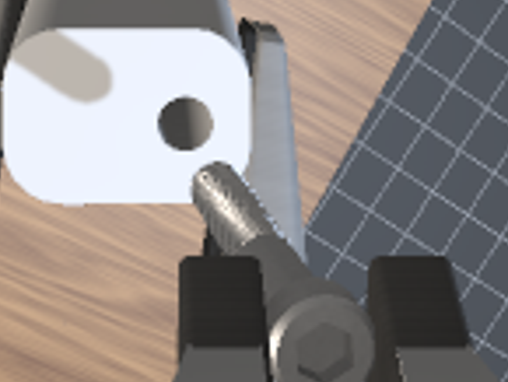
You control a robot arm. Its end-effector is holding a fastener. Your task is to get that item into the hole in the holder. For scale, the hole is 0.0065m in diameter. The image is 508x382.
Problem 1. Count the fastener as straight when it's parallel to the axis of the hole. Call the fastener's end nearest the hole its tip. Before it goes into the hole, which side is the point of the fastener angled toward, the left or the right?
It's angled toward the left.
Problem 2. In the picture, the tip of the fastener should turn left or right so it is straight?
right
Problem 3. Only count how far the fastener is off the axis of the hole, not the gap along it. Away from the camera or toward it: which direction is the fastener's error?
Away from the camera.
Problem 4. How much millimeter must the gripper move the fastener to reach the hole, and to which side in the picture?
2.5 mm to the left
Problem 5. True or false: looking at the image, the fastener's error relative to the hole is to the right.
True
